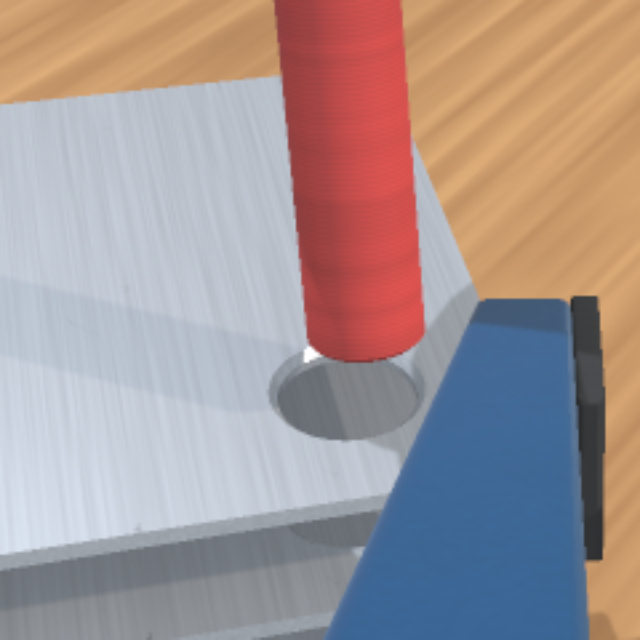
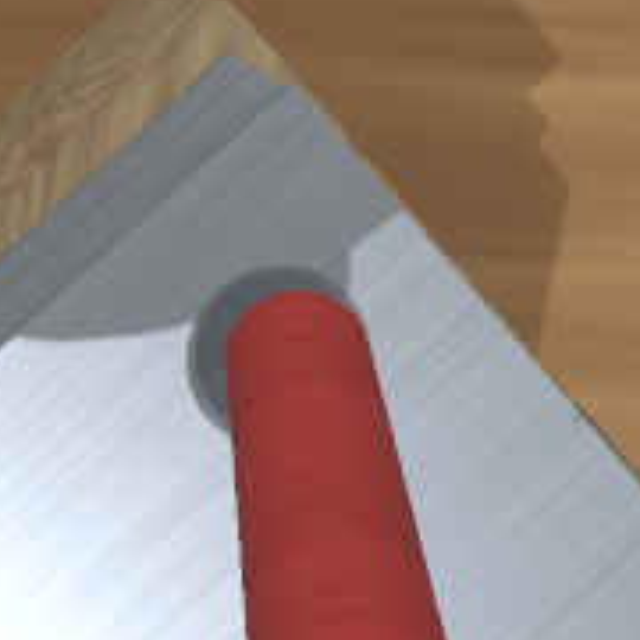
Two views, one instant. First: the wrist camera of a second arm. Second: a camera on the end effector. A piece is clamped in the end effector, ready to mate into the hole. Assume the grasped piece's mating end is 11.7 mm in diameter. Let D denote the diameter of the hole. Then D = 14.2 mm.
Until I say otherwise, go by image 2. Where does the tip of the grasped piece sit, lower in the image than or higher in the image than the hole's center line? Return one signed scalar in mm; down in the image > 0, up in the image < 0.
-2

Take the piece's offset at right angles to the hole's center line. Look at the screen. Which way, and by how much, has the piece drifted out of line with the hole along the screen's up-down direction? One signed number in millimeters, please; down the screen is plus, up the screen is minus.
-2 mm

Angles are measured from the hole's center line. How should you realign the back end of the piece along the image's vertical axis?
Tilt it up

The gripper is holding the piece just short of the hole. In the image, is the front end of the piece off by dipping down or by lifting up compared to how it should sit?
up

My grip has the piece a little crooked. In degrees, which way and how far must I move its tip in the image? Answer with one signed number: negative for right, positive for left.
9°

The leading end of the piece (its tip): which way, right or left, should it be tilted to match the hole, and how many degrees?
Left, 9°
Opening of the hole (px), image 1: (347, 389)
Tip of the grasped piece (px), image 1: (366, 339)
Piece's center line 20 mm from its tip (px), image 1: (350, 150)
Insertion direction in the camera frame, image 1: [-0.04, 0.82, 0.57]
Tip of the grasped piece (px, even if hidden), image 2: (297, 353)
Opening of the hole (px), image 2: (278, 357)
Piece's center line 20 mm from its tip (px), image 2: (317, 474)
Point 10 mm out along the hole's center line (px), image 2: (306, 391)
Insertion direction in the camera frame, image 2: [-0.14, -0.15, 0.98]
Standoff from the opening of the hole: 7 mm
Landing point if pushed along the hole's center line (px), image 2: (278, 330)
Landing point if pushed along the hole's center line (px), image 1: (367, 395)

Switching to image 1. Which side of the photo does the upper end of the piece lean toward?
The left.

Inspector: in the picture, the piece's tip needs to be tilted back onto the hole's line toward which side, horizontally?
Left
